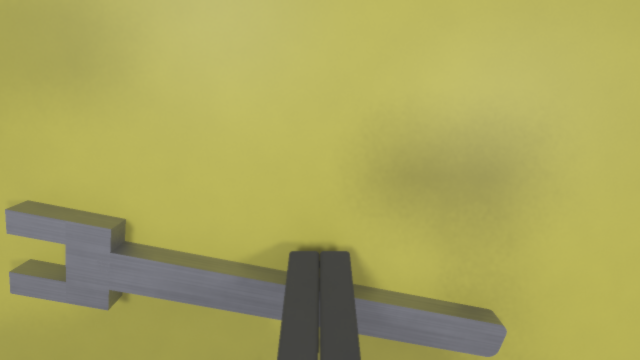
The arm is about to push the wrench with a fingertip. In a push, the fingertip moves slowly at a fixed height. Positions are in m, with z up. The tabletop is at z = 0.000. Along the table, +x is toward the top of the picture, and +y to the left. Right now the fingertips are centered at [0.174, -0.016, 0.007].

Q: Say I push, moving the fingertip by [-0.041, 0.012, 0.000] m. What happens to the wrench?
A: It slides, and turns clockwise by about 25° (seen from above).

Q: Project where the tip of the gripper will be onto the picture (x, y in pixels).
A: [293, 340]

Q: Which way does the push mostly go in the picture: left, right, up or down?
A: down

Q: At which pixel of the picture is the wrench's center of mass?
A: [245, 288]

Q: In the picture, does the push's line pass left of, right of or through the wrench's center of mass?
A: Right of it
